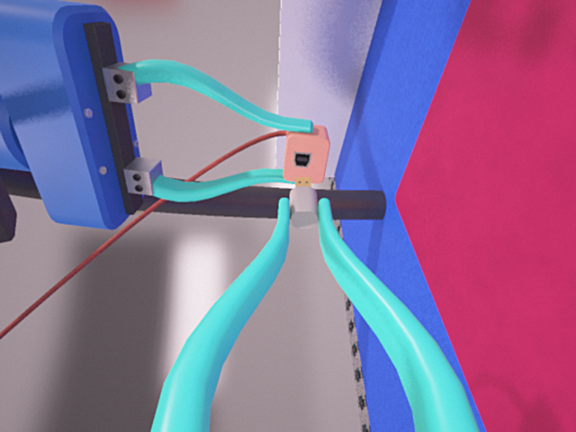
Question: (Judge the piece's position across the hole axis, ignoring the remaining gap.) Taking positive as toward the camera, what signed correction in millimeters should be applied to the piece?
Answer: +1 mm
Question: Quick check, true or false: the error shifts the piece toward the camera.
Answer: False
